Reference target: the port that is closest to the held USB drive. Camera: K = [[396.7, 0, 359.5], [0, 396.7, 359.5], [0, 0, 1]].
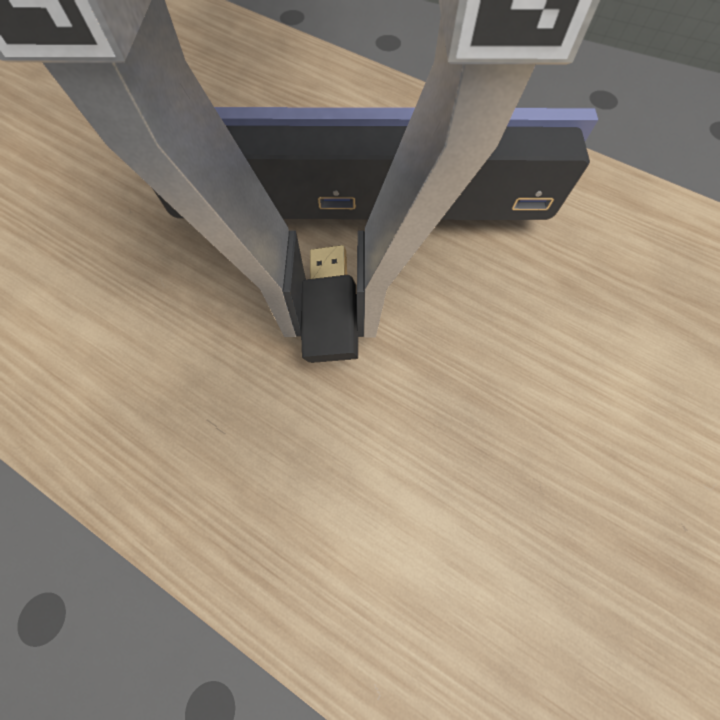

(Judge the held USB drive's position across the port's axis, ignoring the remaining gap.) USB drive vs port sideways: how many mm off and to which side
2 mm, left

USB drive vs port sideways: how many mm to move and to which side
2 mm, right

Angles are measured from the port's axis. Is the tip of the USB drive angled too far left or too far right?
Too far left

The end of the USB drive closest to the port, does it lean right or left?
It leans left.

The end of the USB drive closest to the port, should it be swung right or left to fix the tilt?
It should be swung right.

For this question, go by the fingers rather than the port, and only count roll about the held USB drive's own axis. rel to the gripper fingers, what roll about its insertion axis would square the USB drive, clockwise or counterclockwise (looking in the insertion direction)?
clockwise

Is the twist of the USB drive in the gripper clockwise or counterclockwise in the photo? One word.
counterclockwise

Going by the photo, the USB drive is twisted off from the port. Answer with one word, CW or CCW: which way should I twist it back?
CW

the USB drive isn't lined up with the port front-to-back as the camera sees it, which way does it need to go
back, away from the camera

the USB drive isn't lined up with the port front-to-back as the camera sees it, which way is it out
forward, toward the camera

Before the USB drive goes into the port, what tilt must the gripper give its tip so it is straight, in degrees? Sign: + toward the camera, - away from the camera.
-8°

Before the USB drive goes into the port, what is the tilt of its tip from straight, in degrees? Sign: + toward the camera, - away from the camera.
+8°

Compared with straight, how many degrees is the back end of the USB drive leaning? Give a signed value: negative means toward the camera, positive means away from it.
+8°
